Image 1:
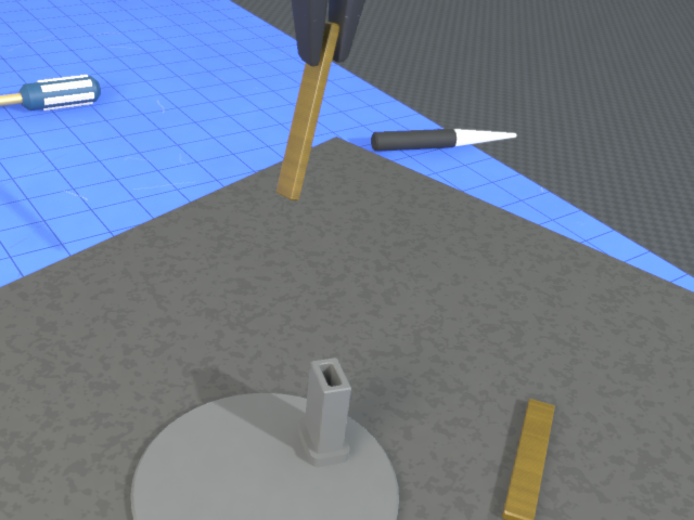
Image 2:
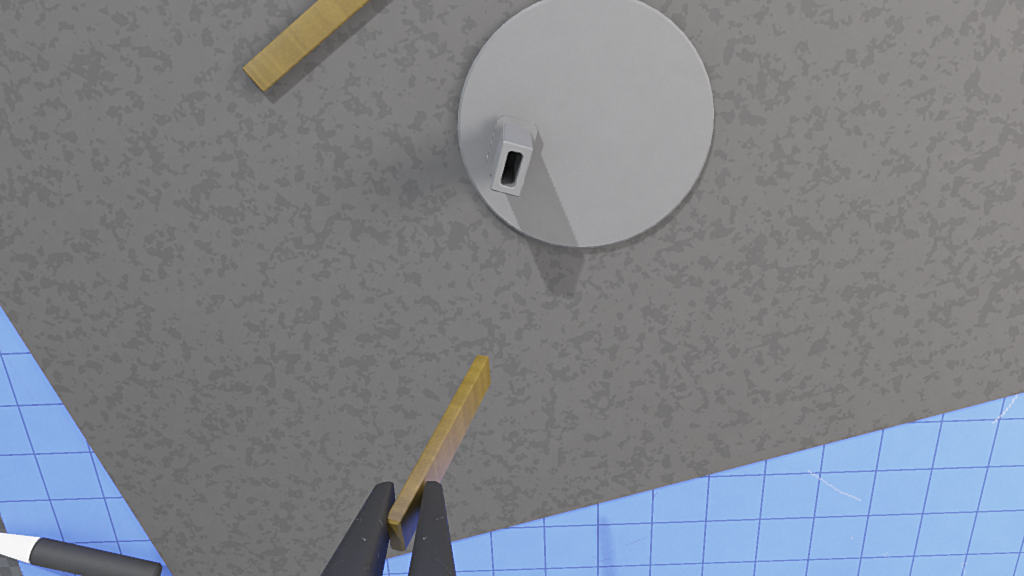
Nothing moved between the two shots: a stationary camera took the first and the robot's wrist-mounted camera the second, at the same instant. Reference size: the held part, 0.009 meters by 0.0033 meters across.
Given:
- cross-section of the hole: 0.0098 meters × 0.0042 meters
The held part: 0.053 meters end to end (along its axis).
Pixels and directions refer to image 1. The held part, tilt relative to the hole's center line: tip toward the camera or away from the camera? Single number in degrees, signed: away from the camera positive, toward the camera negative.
-19
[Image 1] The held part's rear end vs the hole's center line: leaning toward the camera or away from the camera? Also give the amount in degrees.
19° away
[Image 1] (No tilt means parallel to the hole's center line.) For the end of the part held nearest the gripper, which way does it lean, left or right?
right
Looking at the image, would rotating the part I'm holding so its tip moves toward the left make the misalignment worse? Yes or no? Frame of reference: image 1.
Yes
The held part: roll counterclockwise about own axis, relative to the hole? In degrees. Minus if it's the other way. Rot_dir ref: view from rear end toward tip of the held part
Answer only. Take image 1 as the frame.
16
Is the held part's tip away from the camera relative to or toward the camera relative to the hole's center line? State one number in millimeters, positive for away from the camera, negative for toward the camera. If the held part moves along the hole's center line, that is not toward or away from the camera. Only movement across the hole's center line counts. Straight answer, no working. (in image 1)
37.9
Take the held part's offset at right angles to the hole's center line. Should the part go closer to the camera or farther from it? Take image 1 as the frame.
Closer
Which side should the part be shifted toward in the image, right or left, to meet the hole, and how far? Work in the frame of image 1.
Right, 17.6 mm
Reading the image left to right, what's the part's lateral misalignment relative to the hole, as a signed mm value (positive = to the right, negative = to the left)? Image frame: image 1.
-17.6 mm
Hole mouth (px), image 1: (330, 374)
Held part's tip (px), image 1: (287, 197)
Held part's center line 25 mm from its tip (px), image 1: (305, 116)
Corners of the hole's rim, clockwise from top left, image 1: (318, 364), (332, 362), (342, 384), (328, 386)
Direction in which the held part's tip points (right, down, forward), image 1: [-0.24, 0.94, 0.23]
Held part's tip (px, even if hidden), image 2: (484, 368)
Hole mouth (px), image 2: (511, 169)
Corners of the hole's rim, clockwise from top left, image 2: (508, 150), (523, 154), (514, 188), (499, 184)
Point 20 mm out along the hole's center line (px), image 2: (511, 189)
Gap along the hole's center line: 36.4 mm
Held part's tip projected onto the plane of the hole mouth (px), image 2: (488, 307)
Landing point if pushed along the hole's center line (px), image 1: (280, 293)
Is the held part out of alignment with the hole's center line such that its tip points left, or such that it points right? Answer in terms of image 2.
Right
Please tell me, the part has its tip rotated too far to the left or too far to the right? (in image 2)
Too far to the right.
